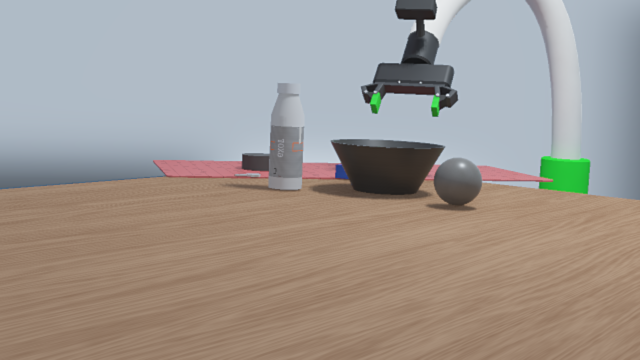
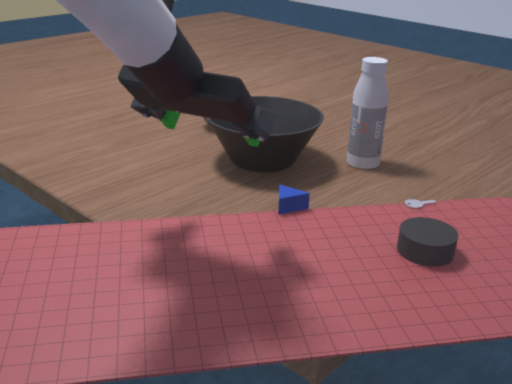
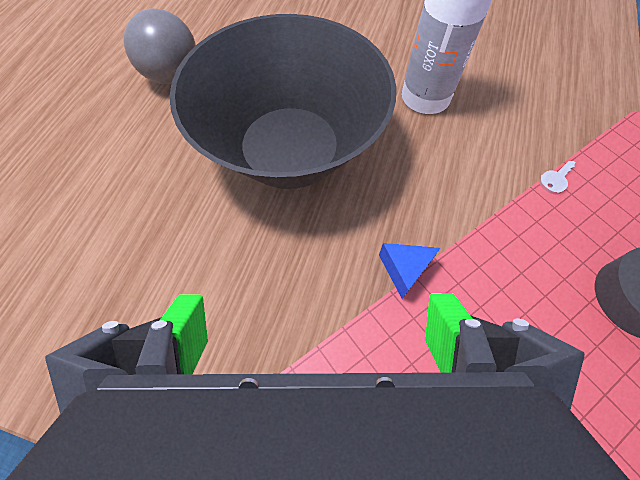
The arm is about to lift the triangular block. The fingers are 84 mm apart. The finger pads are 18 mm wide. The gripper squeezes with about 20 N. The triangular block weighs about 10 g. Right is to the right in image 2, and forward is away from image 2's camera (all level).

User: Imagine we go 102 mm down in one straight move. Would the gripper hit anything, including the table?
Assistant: Yes.
